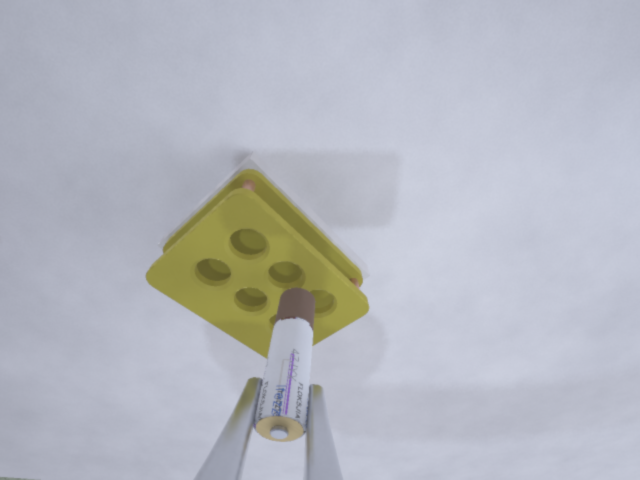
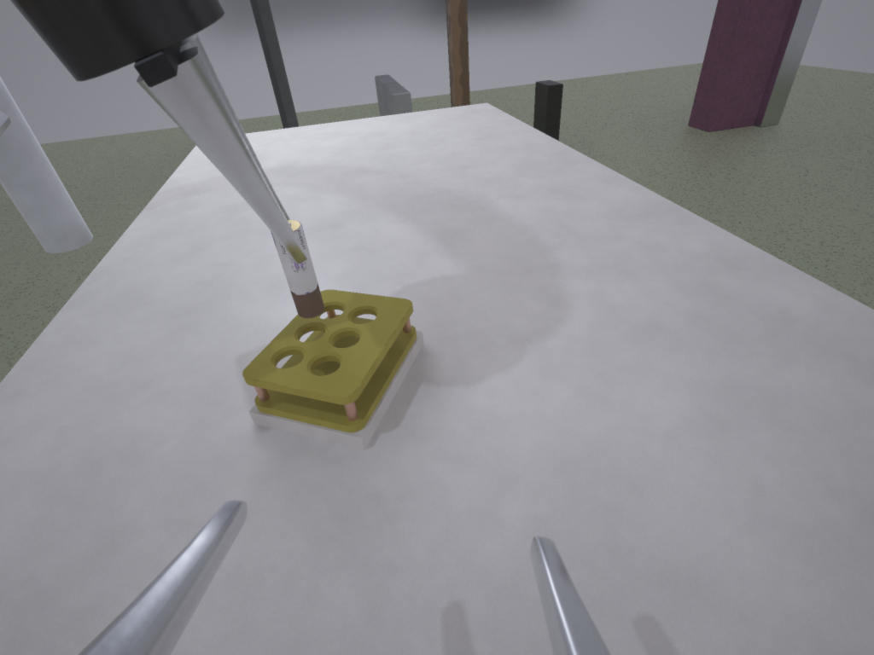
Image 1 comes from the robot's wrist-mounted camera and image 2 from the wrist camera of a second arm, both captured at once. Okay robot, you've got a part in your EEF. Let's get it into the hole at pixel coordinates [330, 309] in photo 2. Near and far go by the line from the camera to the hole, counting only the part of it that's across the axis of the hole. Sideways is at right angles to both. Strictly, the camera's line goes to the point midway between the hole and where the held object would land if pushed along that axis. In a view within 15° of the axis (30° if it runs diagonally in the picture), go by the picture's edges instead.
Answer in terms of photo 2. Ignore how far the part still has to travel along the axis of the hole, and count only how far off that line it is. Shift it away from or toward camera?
Away
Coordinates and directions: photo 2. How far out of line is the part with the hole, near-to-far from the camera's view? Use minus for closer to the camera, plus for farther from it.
-10 mm
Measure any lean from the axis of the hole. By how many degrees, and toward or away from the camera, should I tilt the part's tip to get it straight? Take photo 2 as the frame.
4 degrees, toward the camera.
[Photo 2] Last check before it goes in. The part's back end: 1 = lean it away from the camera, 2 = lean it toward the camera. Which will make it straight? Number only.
1
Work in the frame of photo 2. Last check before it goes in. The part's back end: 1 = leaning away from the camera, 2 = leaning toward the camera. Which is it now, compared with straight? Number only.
2
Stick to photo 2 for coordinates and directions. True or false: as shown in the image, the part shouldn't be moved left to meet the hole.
True
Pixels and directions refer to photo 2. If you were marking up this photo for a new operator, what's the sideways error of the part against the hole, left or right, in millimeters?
Left, 10 mm
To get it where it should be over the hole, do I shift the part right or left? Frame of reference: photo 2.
right
